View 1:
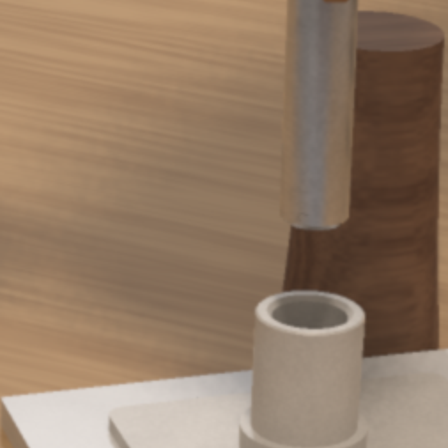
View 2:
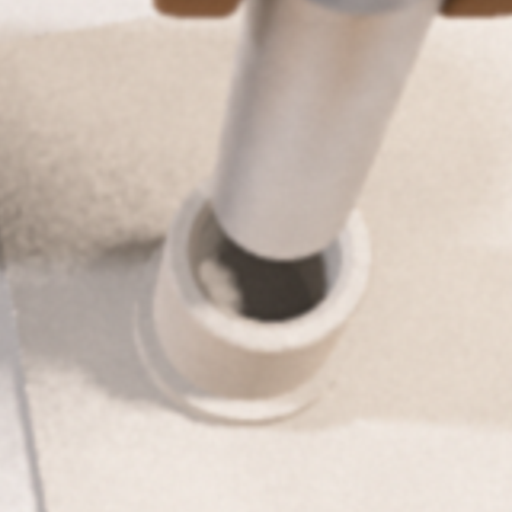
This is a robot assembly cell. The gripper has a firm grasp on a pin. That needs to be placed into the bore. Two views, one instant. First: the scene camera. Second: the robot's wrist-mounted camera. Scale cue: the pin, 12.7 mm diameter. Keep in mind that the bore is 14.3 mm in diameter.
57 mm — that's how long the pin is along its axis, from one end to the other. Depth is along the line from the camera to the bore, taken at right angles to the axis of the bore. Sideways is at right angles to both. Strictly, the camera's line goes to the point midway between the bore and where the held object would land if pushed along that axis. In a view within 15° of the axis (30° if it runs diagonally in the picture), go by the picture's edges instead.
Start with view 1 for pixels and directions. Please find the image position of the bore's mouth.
(310, 311)
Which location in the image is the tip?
(314, 220)
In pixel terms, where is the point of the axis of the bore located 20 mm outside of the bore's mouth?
(315, 211)
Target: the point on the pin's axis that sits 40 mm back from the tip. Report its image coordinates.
(322, 9)
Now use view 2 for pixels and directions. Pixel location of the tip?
(281, 195)
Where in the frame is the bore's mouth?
(270, 251)
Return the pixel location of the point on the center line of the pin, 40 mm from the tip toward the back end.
(333, 22)
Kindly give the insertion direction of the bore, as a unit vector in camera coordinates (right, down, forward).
[0.12, 0.27, 0.95]
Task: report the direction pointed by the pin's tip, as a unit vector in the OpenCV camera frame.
[0.14, 0.27, 0.95]
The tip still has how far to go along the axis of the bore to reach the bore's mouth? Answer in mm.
18.0 mm
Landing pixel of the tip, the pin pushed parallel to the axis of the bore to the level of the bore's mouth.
(260, 251)
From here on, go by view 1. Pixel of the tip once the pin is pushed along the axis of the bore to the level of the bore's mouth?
(309, 309)
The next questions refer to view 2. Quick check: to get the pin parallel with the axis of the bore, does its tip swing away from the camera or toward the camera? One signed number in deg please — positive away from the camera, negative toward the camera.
-1.0
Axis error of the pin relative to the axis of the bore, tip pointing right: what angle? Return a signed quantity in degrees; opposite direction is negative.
1.3
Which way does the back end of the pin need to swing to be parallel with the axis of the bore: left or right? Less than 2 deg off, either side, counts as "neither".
neither
